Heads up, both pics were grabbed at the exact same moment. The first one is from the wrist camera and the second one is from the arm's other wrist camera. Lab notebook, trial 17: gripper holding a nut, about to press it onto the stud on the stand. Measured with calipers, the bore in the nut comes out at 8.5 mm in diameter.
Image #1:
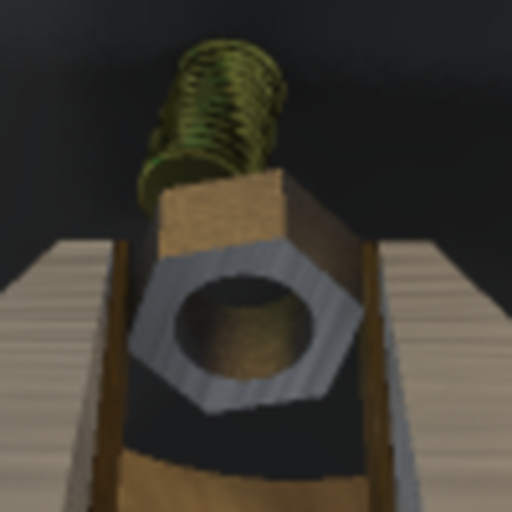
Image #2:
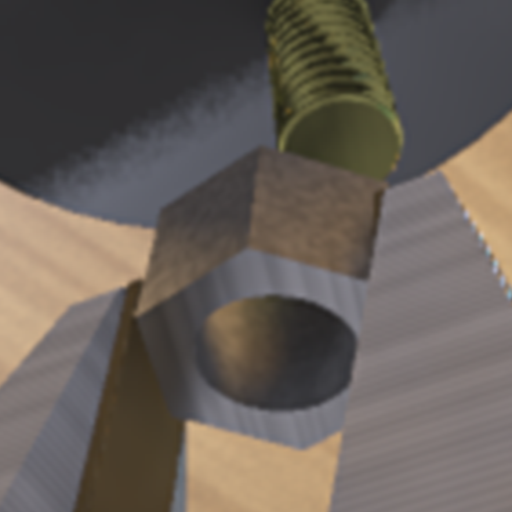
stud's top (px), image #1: x=194, y=200
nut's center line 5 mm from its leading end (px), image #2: x=279, y=322
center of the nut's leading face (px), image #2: x=286, y=240
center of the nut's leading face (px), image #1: x=245, y=256
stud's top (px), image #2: x=341, y=150
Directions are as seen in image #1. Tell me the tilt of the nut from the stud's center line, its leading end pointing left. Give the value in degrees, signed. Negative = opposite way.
9
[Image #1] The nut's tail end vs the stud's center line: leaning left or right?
right
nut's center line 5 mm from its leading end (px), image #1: x=244, y=309
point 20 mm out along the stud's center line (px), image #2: x=403, y=481
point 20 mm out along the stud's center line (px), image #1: x=128, y=412
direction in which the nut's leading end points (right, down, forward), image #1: [0.00, -0.65, 0.76]
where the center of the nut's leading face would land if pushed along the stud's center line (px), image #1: x=257, y=209
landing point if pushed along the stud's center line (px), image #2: x=279, y=178
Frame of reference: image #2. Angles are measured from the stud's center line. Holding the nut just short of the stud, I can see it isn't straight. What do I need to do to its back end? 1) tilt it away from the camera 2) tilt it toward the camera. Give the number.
2
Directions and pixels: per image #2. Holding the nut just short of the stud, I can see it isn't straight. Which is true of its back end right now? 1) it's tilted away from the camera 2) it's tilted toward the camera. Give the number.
1
